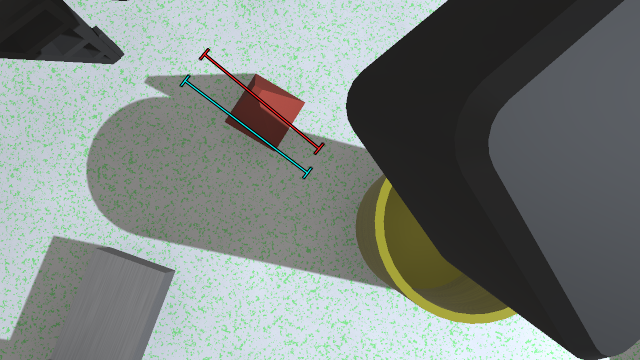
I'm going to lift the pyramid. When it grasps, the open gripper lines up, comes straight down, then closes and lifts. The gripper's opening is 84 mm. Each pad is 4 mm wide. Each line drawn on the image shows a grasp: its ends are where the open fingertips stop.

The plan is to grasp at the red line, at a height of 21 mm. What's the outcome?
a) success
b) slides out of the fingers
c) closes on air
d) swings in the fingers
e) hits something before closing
a

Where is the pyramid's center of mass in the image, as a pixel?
(262, 106)
